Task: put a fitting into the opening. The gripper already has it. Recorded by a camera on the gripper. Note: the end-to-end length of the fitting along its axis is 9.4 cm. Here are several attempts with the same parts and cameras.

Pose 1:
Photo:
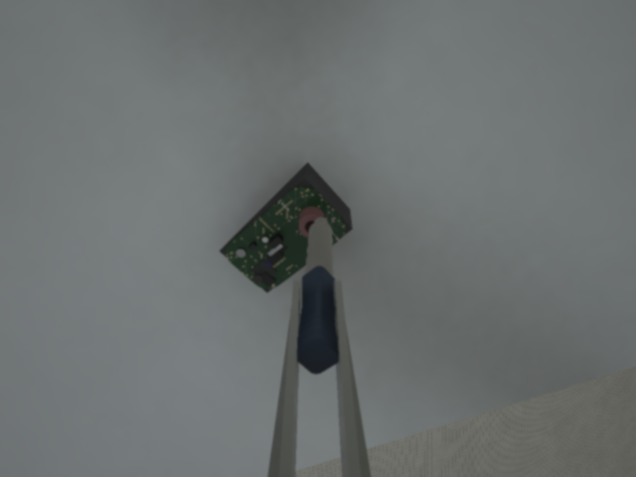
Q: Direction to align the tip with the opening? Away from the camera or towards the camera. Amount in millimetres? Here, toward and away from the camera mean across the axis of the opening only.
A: away, 3 mm
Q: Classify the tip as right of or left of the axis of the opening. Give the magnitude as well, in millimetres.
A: right, 5 mm
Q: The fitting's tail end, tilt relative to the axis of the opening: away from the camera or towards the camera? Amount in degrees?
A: towards, 2°
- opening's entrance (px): (311, 227)
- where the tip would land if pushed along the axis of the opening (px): (320, 222)
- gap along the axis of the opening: 1 mm

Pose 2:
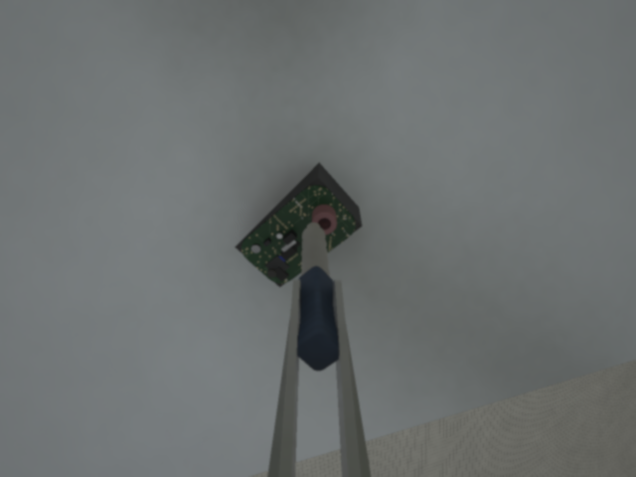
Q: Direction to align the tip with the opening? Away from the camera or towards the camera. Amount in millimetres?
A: away, 3 mm
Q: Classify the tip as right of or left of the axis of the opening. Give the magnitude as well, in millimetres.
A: left, 6 mm
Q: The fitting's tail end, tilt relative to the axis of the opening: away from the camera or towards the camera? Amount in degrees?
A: towards, 4°
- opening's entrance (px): (324, 223)
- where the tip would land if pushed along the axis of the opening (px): (313, 219)
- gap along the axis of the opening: 11 mm

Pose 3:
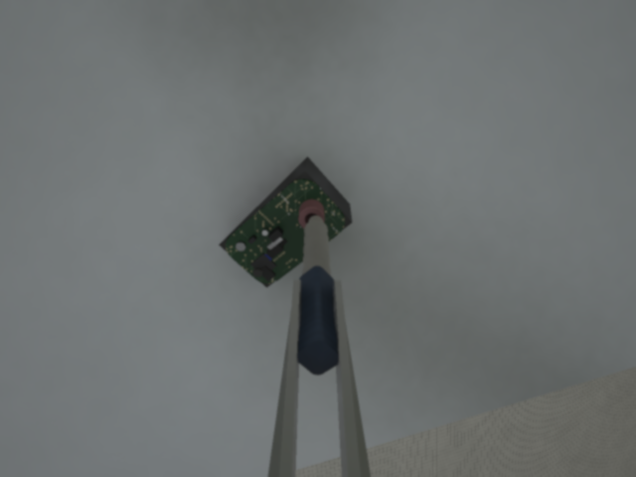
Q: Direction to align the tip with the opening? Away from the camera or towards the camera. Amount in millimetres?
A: 0 mm
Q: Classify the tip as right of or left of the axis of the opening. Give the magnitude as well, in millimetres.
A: right, 2 mm
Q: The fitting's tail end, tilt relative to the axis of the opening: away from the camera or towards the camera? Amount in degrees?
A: 0°
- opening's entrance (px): (311, 219)
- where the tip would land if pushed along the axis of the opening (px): (315, 219)
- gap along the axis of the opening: 3 mm

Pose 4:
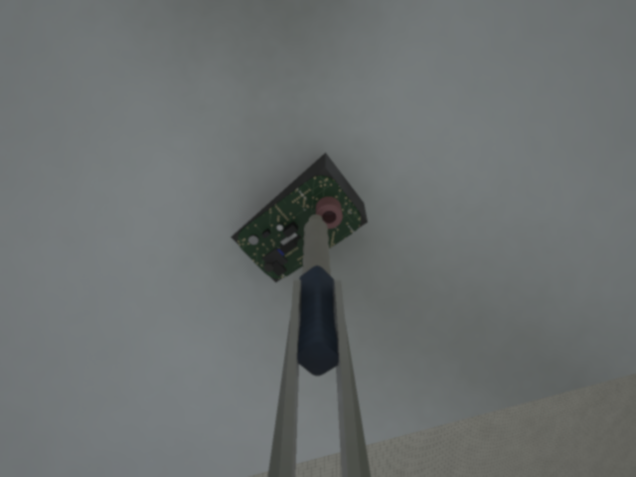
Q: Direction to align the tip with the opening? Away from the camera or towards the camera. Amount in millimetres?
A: towards, 1 mm
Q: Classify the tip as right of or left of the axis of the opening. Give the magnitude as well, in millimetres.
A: left, 7 mm
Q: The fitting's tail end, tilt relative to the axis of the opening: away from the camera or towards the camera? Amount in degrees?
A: 0°
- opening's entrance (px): (329, 217)
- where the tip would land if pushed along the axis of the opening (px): (315, 219)
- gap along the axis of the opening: 1 mm

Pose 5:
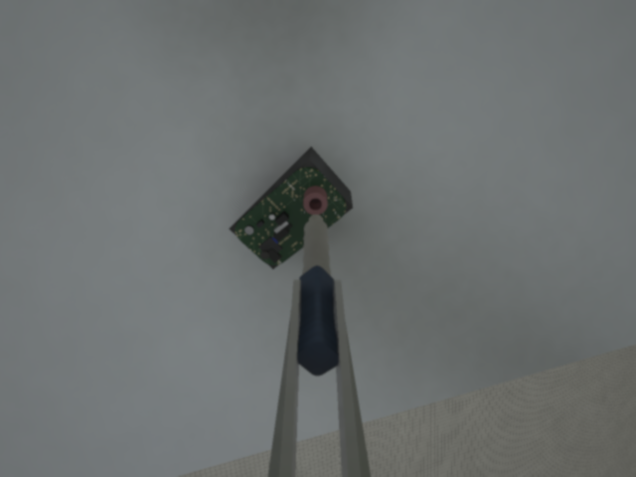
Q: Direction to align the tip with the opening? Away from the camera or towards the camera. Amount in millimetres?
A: 0 mm
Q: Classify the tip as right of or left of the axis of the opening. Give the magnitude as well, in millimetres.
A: 0 mm
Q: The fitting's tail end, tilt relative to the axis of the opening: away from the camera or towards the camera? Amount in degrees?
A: 0°
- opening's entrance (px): (315, 204)
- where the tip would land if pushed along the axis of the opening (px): (315, 204)
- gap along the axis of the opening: 21 mm

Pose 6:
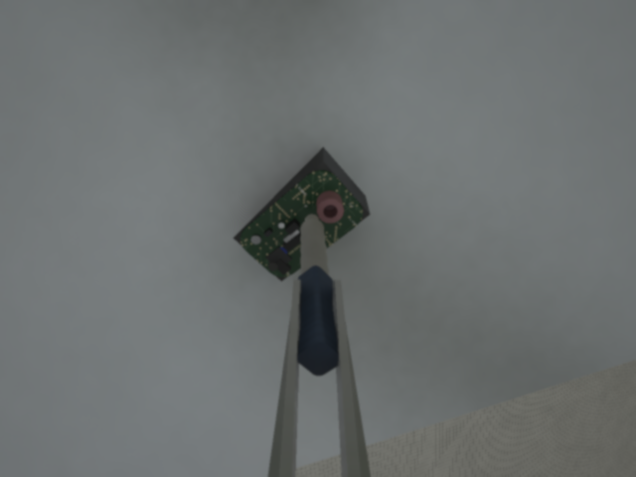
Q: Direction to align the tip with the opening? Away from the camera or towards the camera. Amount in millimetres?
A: towards, 4 mm
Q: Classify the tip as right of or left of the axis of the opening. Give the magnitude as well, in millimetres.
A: left, 10 mm
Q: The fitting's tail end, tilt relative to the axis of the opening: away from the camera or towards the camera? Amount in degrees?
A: 0°
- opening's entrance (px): (330, 211)
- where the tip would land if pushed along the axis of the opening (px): (311, 220)
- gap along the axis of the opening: 0 mm

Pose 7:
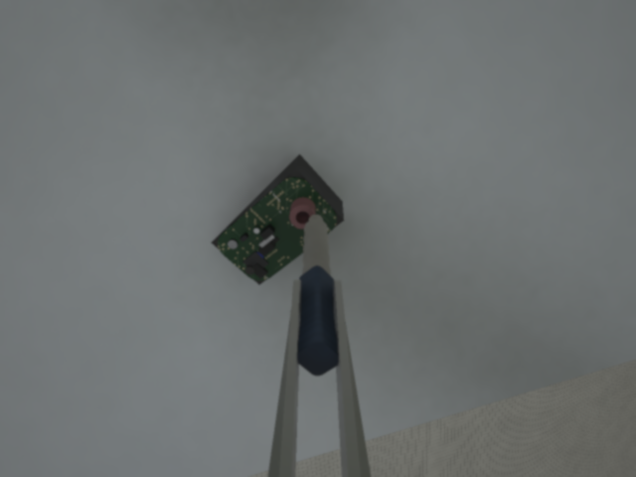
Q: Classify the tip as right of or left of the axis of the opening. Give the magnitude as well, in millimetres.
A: right, 7 mm
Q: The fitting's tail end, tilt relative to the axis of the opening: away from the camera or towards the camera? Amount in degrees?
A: 0°
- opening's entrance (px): (302, 217)
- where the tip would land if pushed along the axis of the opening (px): (315, 217)
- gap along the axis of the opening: 3 mm

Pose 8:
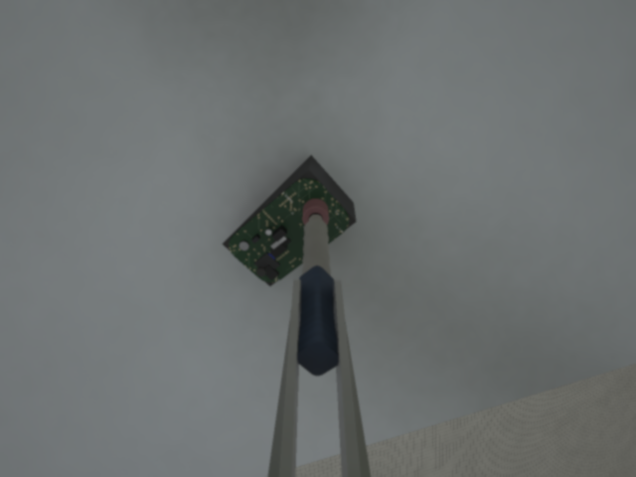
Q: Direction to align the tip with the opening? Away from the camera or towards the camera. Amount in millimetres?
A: 0 mm
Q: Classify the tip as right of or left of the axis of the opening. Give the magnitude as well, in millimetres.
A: 0 mm
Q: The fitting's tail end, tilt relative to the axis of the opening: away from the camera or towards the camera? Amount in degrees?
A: 0°
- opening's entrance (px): (315, 219)
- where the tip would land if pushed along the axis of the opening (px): (315, 219)
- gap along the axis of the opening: 2 mm
